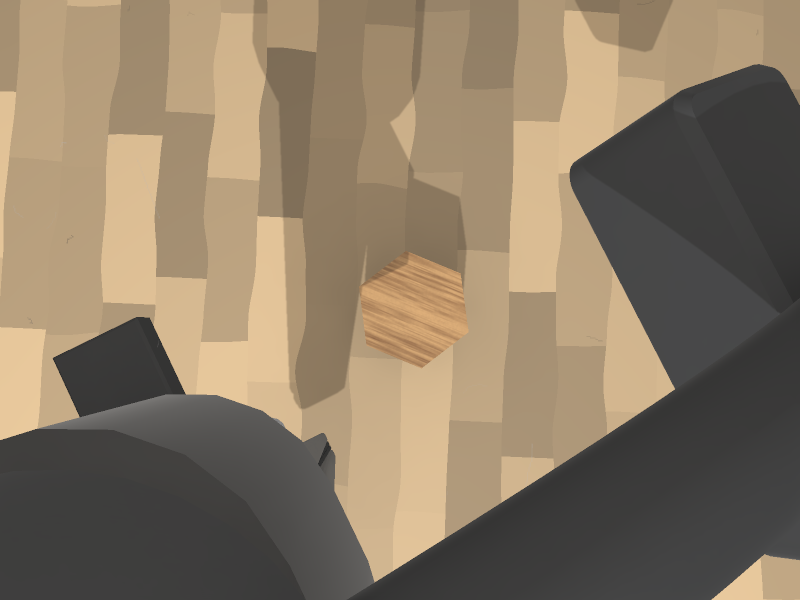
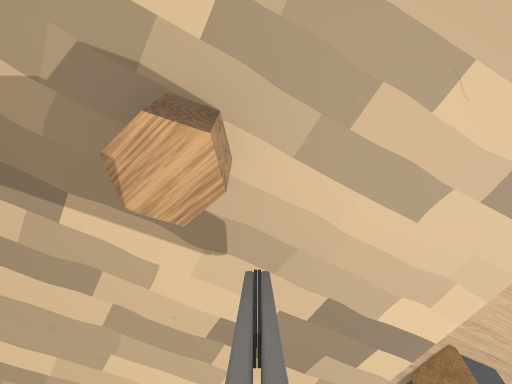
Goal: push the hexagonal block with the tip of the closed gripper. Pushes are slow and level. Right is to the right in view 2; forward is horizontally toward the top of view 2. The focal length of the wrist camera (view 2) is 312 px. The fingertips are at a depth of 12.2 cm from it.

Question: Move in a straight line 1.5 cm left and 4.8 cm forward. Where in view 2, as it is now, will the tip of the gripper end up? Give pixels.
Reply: [210, 174]

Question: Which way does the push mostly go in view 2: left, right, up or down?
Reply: up

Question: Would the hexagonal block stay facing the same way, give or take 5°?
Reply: No

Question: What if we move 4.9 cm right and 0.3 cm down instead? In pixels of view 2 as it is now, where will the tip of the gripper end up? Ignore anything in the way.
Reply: [379, 280]

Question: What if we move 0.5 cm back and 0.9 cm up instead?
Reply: [257, 313]
